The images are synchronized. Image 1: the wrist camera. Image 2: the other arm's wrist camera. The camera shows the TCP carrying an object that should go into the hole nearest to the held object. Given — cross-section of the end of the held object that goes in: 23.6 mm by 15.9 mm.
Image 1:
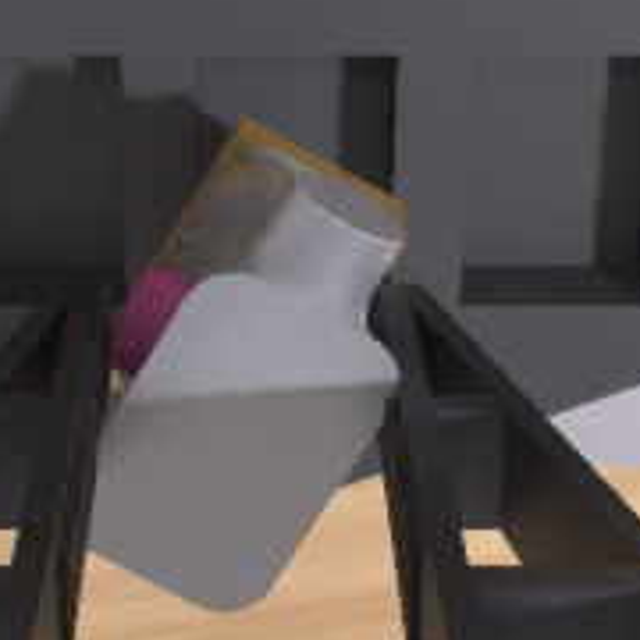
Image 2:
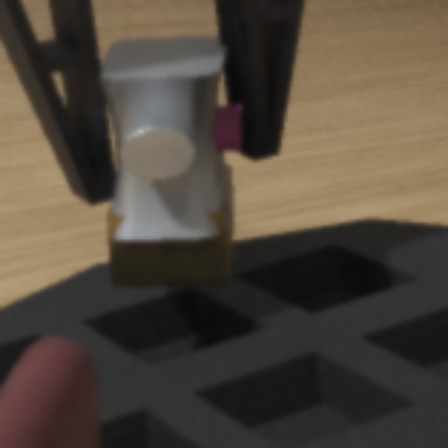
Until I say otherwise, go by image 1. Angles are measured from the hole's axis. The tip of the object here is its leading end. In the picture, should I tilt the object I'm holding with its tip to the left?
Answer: Yes
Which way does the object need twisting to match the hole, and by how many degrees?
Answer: Counterclockwise, 29°
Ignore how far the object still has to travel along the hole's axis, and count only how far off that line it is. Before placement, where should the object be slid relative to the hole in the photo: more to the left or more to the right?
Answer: It should be slid more to the right.
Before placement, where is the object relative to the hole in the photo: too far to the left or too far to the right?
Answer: It's too far to the left.
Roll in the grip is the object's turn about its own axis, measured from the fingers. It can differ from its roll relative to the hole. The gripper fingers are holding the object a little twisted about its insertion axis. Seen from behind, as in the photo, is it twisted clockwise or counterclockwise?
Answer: Clockwise
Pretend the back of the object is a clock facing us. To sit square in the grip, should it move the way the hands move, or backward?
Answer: It should move backward, 29°.
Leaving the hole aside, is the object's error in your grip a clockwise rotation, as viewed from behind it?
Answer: Yes
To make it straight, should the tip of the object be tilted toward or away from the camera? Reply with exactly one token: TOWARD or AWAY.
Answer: TOWARD
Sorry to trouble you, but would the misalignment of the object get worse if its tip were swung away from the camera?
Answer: Yes
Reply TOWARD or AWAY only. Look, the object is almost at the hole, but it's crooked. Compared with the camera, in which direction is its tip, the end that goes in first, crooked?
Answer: AWAY
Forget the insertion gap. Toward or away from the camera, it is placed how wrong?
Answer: Too far away from the camera
